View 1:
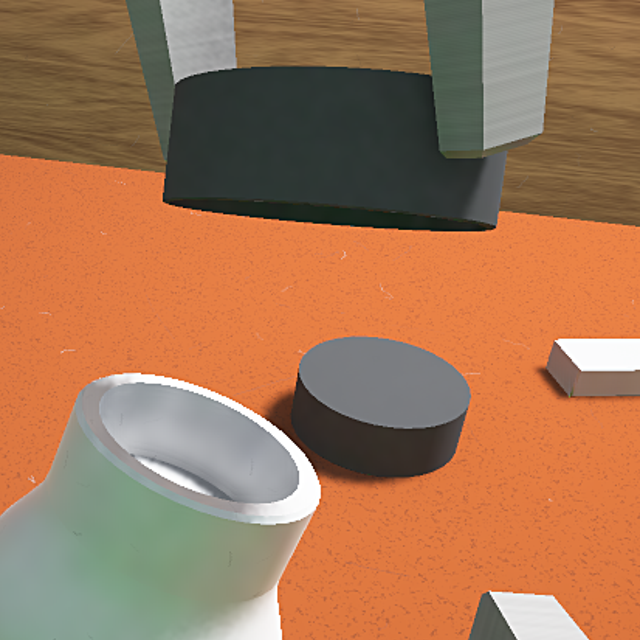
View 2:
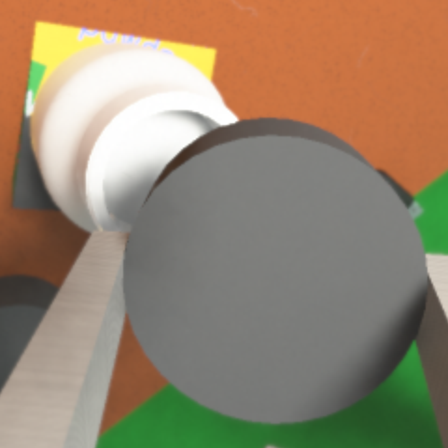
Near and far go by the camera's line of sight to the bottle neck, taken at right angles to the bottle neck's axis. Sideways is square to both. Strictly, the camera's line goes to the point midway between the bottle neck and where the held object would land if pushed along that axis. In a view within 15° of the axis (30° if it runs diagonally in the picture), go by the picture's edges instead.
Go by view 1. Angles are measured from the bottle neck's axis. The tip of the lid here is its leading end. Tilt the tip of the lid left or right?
Left
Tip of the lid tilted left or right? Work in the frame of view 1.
Right
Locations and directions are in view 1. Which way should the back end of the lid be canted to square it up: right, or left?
It should be canted right.
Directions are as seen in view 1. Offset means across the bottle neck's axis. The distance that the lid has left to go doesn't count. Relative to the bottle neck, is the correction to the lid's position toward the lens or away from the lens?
Away from the lens
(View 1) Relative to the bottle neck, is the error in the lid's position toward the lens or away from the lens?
Toward the lens
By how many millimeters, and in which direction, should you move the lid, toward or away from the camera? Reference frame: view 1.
3.7 mm away from the camera
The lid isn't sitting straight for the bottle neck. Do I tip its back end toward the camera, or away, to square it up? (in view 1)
Toward
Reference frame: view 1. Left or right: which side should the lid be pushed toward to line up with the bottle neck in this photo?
left
